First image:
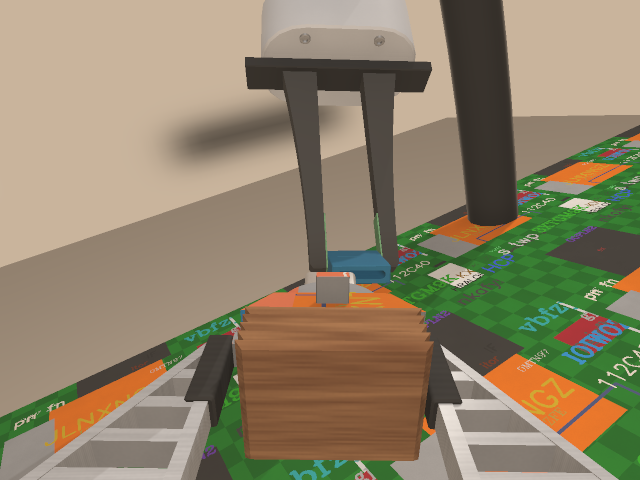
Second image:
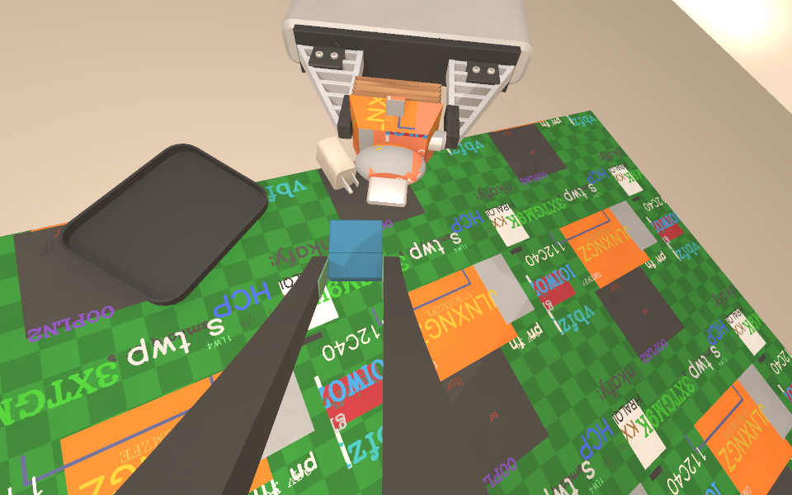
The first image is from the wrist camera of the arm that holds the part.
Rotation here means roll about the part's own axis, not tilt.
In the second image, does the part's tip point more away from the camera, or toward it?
Toward
